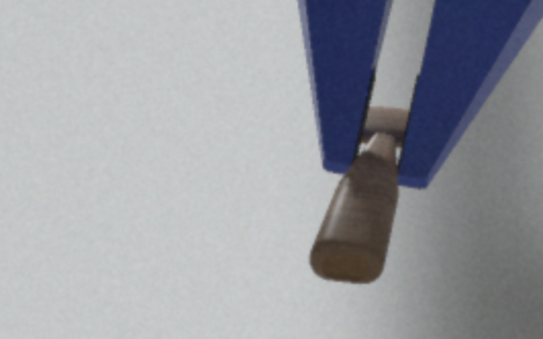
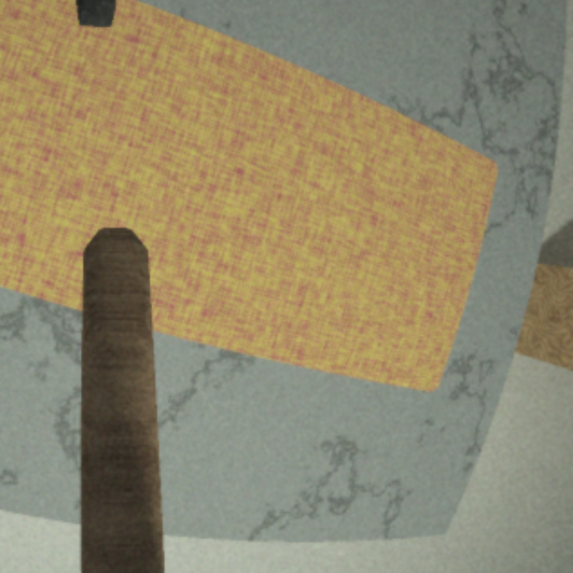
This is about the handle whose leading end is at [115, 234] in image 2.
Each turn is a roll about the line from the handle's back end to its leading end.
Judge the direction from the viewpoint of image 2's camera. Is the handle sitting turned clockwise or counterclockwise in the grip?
Clockwise

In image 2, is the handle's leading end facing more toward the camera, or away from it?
Away

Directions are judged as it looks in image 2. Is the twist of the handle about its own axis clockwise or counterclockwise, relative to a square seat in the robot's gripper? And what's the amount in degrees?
Clockwise, 4 degrees
